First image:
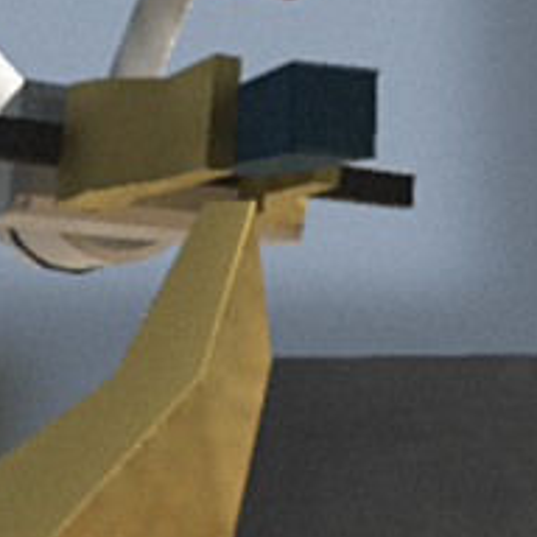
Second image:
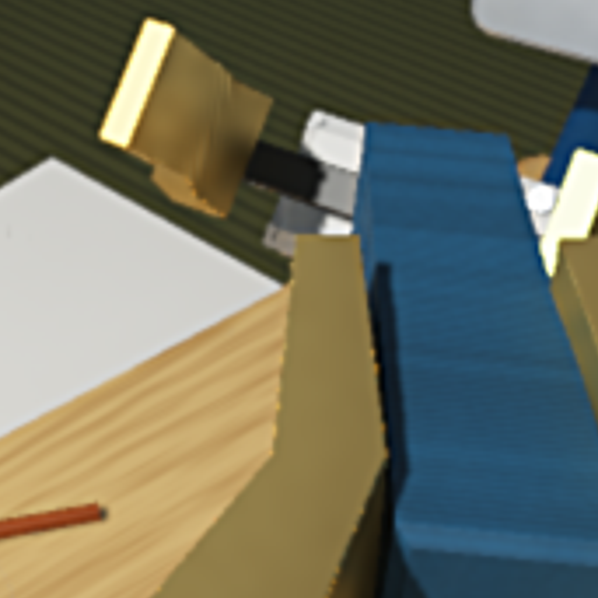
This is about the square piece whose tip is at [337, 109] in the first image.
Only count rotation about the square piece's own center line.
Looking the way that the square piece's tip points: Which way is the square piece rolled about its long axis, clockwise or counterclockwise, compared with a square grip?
clockwise

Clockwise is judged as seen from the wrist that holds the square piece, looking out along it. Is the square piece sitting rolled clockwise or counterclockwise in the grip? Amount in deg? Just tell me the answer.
clockwise, 4.1°

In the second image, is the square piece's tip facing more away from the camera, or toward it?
away

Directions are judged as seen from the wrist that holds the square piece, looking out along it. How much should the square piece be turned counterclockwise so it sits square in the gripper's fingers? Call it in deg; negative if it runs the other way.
+4.1

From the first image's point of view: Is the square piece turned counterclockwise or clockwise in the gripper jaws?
counterclockwise
